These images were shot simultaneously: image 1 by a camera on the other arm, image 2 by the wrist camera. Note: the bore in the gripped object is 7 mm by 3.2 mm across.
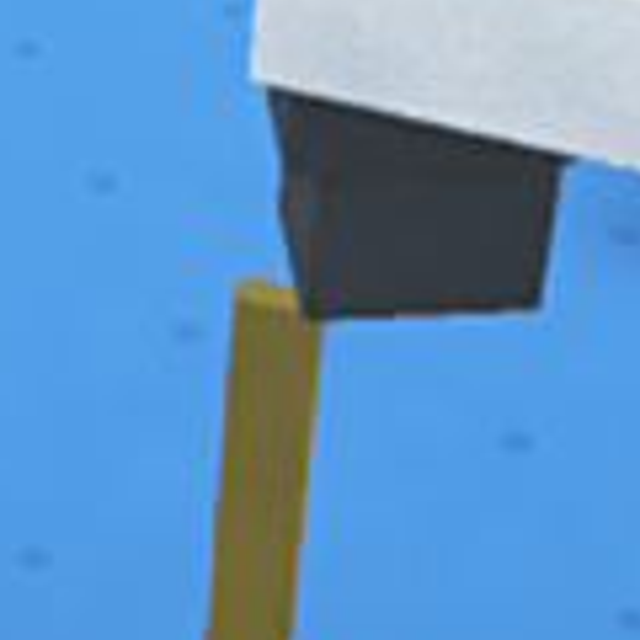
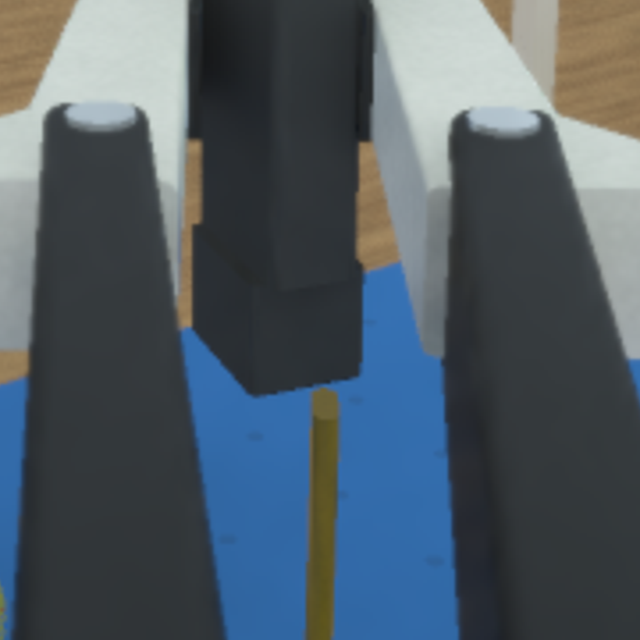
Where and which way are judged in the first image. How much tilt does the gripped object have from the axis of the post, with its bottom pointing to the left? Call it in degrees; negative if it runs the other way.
0
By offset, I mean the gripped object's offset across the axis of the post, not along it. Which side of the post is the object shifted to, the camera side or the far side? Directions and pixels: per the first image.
The camera side, 7 mm.
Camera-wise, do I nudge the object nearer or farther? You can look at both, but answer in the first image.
farther
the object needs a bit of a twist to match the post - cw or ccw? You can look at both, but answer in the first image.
cw
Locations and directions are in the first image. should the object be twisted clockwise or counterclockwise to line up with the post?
clockwise
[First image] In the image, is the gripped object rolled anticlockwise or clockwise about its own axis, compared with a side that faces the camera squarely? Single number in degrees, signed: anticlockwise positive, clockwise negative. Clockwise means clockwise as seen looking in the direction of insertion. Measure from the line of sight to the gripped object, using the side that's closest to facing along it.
15
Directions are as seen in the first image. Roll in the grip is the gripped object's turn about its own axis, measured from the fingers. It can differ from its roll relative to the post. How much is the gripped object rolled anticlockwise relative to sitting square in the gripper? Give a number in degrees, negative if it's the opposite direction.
22
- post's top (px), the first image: (280, 293)
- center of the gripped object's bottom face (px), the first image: (407, 259)
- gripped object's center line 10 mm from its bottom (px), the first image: (422, 135)
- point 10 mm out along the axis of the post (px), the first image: (291, 175)
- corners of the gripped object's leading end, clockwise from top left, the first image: (274, 207), (506, 196), (544, 314), (302, 326)
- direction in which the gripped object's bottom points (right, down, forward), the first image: [-0.07, 0.78, 0.62]
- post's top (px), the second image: (325, 403)
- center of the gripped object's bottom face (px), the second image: (274, 353)
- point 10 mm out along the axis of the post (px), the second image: (328, 310)
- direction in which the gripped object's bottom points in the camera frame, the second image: [0.00, 0.97, 0.22]
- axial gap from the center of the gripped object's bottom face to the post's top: 10 mm
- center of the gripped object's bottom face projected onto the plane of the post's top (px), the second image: (272, 448)
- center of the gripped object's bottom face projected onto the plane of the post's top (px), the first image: (392, 376)
